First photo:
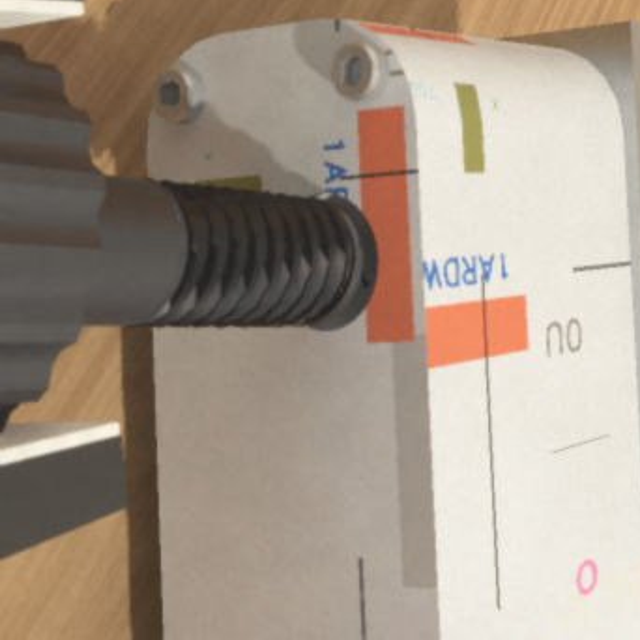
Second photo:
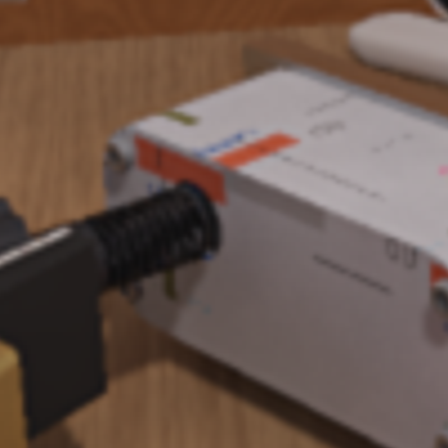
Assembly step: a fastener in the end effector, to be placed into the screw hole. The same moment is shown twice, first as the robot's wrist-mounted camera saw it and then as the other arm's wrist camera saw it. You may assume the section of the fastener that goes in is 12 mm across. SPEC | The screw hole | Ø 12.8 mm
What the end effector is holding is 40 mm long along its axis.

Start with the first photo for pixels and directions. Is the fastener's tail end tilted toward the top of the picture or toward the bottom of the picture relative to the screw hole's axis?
Up

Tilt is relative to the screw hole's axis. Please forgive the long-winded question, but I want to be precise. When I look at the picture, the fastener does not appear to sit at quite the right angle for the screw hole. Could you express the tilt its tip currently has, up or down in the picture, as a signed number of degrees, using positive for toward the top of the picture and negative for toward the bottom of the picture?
-6.2°

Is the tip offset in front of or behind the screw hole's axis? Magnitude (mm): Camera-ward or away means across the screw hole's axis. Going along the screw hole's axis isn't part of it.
0 mm
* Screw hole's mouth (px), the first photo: (324, 261)
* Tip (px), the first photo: (317, 262)
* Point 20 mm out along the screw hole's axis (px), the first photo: (118, 278)
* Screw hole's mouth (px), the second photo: (194, 219)
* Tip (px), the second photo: (191, 222)
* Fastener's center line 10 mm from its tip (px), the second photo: (134, 241)
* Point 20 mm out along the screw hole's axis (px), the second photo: (88, 265)
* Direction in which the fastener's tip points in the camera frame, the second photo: [0.77, -0.20, 0.61]
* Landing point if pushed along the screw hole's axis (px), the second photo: (194, 220)
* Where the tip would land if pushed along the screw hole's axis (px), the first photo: (323, 261)
